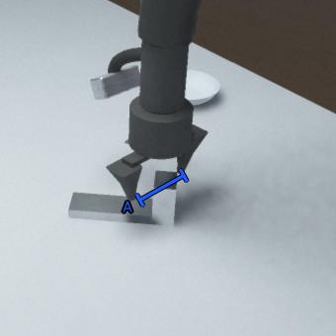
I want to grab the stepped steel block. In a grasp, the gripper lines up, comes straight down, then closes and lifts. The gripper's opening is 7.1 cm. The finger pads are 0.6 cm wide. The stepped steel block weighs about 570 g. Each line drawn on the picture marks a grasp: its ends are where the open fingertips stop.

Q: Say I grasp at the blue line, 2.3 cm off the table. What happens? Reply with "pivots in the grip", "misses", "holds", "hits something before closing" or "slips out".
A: slips out
